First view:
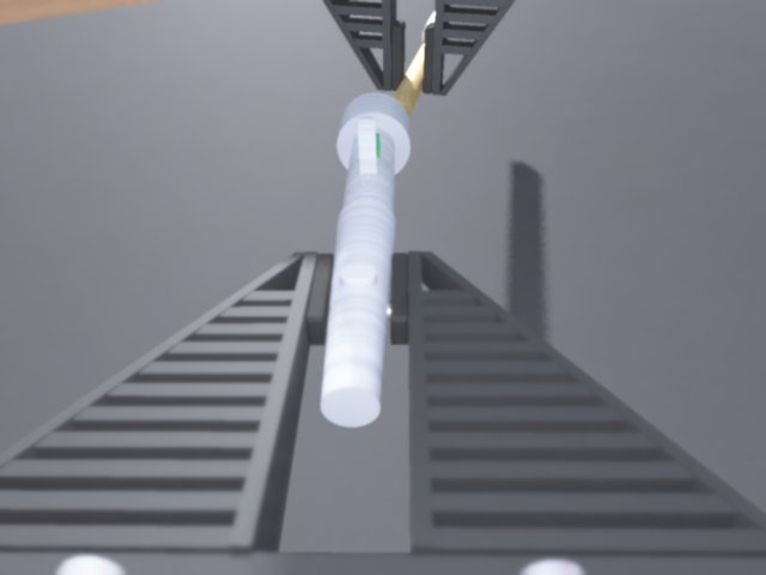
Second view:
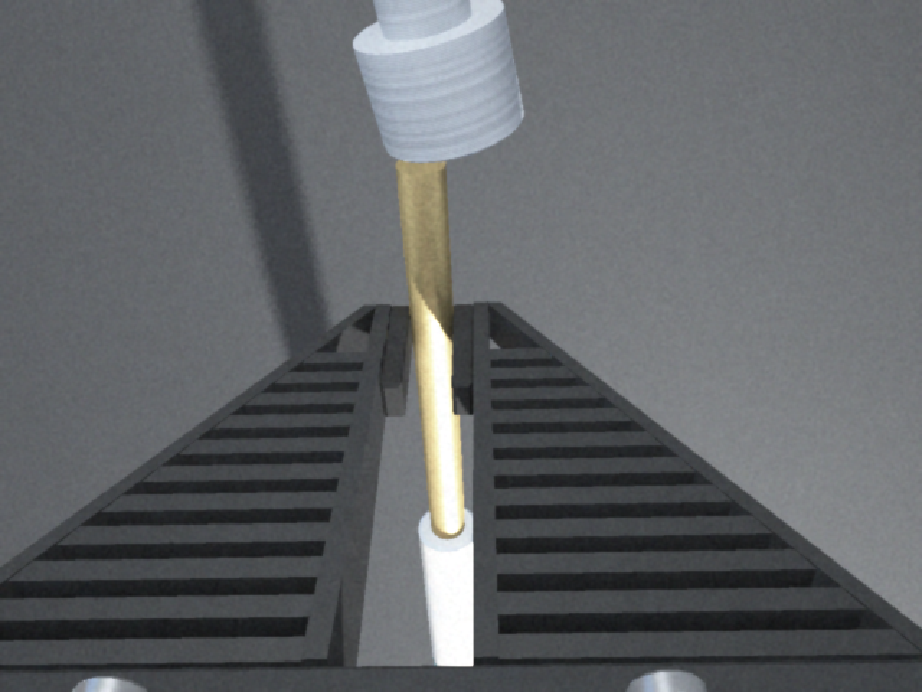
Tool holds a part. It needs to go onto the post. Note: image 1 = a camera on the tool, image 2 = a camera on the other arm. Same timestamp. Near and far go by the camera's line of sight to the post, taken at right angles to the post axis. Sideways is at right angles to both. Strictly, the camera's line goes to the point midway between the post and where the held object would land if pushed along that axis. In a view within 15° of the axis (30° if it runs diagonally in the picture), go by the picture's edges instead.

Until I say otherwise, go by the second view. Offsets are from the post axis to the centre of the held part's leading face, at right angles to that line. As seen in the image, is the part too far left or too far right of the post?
Too far right
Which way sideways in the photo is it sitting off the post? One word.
right
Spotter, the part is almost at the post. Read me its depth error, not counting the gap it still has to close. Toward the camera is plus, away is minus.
-0.6 mm
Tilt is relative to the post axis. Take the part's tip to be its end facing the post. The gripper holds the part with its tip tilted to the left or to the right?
The tip is tilted to the right.
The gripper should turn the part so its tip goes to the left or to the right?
So the tip goes to the left.
